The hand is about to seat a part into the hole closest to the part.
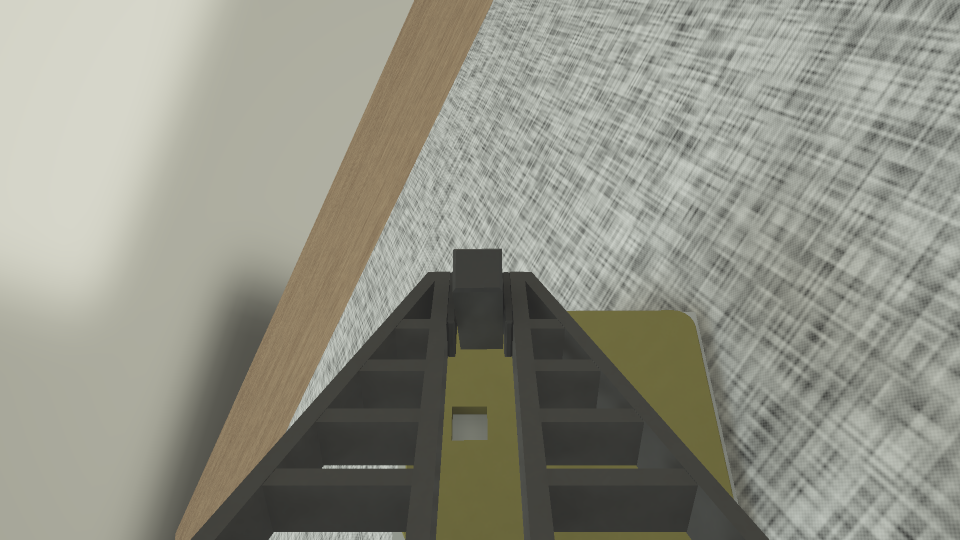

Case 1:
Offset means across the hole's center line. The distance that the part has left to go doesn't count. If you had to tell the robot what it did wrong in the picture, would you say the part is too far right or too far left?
I'd say it's too far right.
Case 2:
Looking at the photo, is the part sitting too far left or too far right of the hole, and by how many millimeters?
Too far right, 3.8 mm
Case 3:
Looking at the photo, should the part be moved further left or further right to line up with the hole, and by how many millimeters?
Further left, 3.8 mm
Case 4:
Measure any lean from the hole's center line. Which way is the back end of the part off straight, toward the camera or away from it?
Toward the camera, by 6°.
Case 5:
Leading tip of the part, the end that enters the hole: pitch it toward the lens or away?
Toward the lens
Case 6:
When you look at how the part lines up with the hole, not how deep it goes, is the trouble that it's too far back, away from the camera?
Yes
